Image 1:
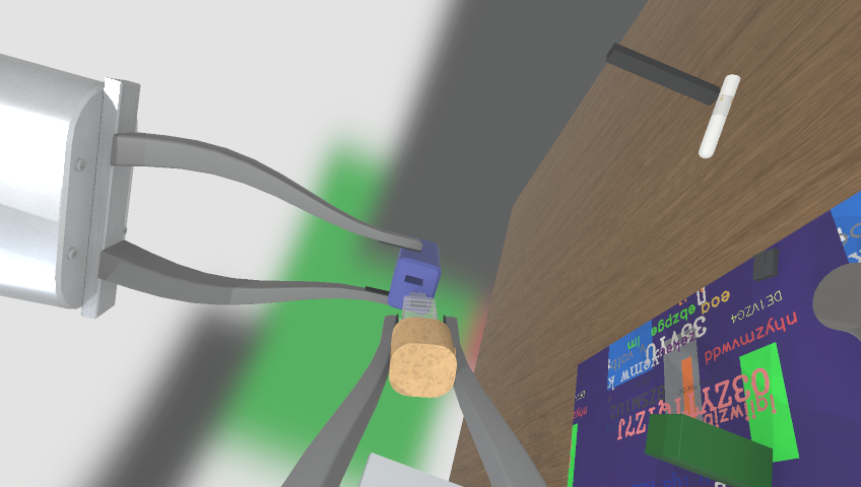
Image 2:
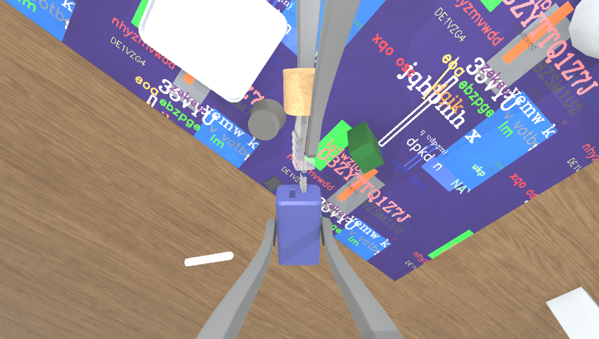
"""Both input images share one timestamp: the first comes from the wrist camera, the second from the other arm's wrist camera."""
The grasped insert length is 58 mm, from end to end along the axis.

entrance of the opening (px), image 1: (414, 280)
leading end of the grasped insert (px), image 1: (417, 294)
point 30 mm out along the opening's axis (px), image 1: (412, 309)
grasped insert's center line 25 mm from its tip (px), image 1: (419, 320)
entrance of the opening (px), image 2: (292, 193)
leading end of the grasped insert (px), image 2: (303, 189)
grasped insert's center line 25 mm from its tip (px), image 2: (303, 143)
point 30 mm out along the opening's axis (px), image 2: (291, 137)
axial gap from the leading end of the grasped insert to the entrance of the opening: 0.3 mm
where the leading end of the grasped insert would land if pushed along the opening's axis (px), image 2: (303, 190)
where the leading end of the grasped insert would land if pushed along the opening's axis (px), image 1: (417, 294)
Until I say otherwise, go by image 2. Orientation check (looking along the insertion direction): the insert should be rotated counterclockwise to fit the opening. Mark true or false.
False
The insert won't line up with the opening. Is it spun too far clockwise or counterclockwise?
It's spun 9.5° too far counterclockwise.
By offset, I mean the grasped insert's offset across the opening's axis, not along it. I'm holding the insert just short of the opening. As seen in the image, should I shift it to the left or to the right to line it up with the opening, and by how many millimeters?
To the left, 5.4 mm
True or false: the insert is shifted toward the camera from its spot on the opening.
False
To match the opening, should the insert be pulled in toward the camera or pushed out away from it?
Pulled in
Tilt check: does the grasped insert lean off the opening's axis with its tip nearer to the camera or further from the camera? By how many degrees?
2.7° nearer
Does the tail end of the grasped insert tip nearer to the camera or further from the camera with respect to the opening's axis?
further
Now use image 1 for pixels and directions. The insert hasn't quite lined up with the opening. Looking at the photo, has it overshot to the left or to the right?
It has overshot to the right.
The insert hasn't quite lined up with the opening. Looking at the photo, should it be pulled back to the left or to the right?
It should be pulled back to the left.
